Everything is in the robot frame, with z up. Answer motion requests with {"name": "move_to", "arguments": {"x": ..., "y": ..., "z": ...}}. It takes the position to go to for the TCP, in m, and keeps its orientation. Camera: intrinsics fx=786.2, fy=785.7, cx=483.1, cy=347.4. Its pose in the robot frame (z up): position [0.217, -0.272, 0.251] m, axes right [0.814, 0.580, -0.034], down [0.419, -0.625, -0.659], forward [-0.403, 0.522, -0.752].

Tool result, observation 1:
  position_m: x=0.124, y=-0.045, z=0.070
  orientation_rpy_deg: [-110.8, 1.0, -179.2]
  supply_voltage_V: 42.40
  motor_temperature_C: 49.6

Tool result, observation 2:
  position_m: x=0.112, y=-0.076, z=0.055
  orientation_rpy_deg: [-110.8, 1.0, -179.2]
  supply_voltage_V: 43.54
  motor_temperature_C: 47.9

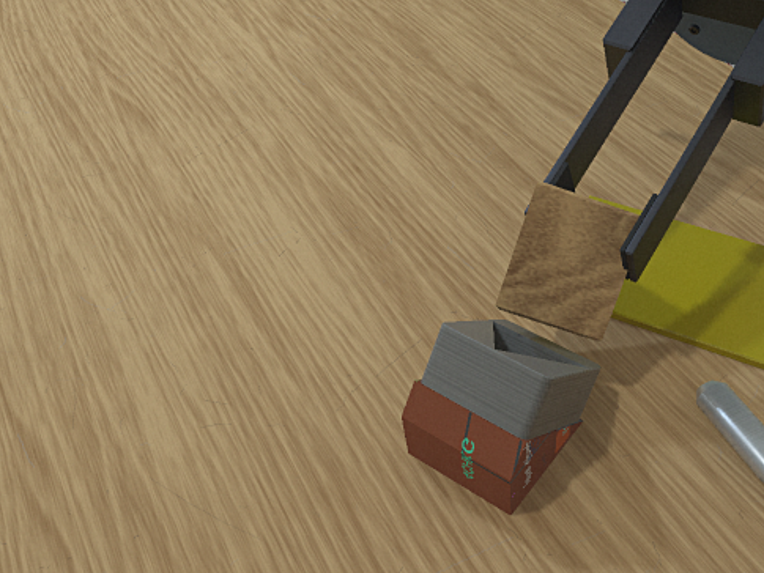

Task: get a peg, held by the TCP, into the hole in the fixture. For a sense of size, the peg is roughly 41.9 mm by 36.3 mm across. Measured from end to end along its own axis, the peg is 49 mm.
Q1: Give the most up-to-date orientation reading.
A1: [-110.8, 1.0, -179.2]
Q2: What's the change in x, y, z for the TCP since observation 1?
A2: x=-0.012, y=-0.031, z=-0.015
